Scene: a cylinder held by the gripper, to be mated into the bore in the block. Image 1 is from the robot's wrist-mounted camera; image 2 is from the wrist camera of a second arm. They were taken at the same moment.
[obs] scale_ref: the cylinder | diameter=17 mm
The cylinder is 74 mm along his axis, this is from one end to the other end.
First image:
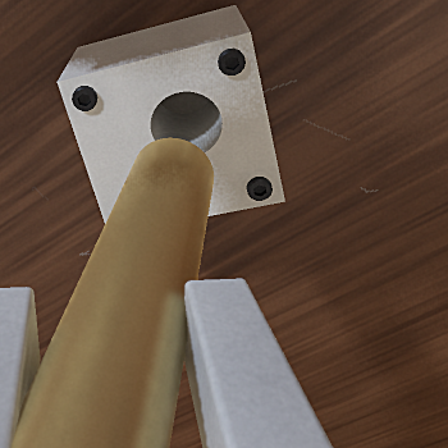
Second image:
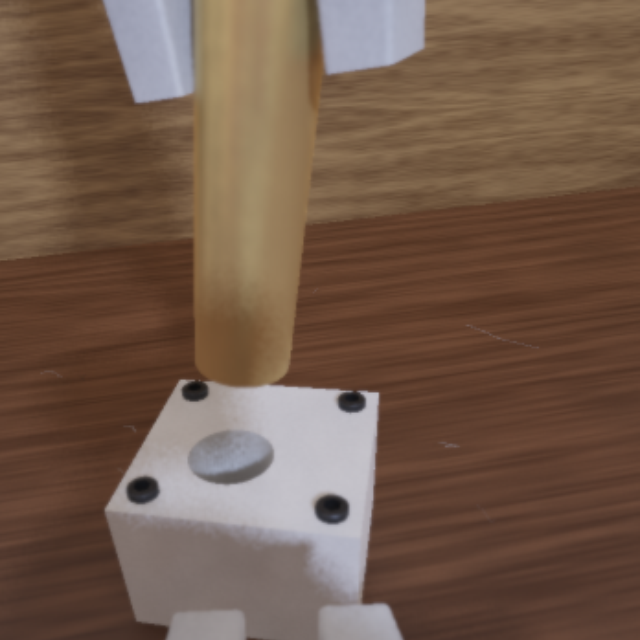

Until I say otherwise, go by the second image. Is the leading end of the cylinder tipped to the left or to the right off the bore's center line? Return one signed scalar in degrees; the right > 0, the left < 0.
-7
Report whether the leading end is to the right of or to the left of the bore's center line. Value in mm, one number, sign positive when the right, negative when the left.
4.0
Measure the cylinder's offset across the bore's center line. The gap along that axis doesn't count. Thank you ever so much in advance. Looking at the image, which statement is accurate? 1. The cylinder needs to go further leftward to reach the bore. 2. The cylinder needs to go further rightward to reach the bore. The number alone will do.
1
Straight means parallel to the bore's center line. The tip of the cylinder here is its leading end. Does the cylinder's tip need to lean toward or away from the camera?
It needs to lean toward the camera.
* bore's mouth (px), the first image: (186, 125)
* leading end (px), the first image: (172, 174)
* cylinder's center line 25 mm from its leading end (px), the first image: (152, 241)
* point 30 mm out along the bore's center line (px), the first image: (189, 184)
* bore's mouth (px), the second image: (231, 455)
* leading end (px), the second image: (242, 359)
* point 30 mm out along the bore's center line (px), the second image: (215, 319)
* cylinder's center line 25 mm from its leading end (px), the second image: (249, 225)
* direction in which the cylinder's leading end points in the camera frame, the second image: [-0.07, 0.76, 0.65]
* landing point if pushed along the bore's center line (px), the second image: (250, 452)
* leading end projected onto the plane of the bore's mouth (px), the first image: (172, 134)
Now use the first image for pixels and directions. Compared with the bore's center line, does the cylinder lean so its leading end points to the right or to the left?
right
